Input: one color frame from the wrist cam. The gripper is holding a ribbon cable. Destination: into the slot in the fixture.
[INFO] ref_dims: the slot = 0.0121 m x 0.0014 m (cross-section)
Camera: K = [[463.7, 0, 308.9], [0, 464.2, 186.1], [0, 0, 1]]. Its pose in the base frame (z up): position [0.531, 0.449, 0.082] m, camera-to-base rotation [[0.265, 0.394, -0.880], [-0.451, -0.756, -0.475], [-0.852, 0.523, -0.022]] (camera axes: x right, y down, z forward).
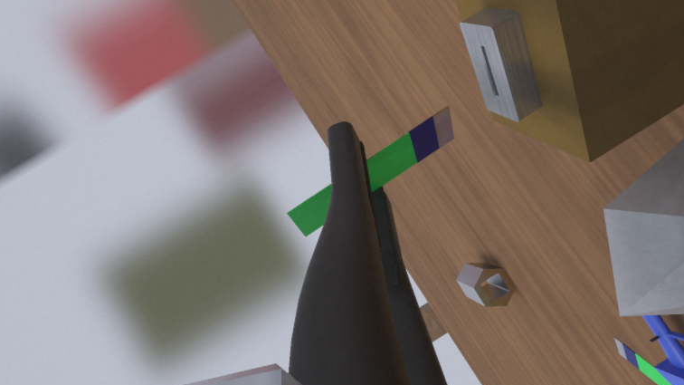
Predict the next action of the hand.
Tilt the ribbon cable's tail end 2 degrees up in the image, pivoting on its tip. Twist it 23 degrees counterclockwise, as seen from its tail end. Move the ribbon cable 4.9 mm up in the image and 2.9 mm towards the camera. Then guide it straight in.
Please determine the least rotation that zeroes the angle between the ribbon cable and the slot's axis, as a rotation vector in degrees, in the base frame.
[-2, 0, 0]
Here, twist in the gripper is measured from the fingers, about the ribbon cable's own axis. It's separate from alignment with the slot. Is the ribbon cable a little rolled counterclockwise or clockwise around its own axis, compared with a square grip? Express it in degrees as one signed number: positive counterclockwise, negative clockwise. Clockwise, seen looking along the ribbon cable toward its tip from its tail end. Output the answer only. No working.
-11
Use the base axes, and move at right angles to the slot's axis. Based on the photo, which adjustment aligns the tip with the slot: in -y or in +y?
+y
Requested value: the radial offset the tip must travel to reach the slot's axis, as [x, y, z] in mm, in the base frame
[0.2, 5.7, 0.0]
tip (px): [451, 122]
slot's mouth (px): [489, 72]
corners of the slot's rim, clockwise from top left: [479, 46], [483, 47], [498, 97], [494, 96]
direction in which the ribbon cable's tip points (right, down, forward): [0.83, -0.55, 0.01]
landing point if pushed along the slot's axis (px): [495, 95]
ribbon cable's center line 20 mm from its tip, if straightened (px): [373, 170]
